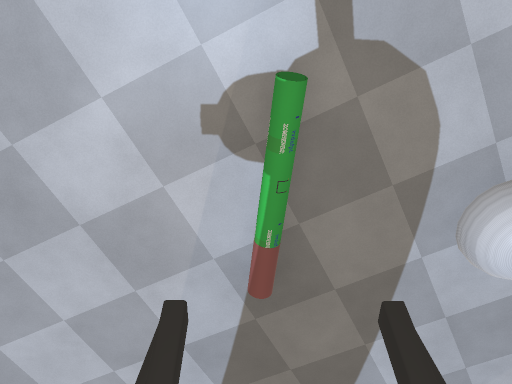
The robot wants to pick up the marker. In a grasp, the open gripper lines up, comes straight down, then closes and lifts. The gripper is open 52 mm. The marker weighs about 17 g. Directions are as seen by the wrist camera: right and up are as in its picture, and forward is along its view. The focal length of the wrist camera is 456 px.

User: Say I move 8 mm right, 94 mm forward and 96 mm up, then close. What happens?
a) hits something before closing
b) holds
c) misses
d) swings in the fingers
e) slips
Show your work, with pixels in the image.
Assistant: Open fingertips: (234, 57) and (342, 59)
Their height above the table: 11 mm
Way in: clear.
Between the pads: nothing. They close 6 mm to the side of it.
Answer: c

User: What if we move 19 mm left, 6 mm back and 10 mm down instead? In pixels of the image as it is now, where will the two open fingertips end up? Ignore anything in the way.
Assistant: (109, 354) and (310, 354)

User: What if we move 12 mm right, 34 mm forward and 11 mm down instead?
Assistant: (237, 317) and (386, 317)

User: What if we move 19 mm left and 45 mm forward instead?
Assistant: (153, 279) and (294, 279)

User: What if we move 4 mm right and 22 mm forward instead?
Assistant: (212, 292) and (374, 293)

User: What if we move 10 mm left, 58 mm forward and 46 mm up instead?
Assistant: (184, 156) and (314, 157)

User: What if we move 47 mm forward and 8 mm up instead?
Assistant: (206, 256) and (345, 257)
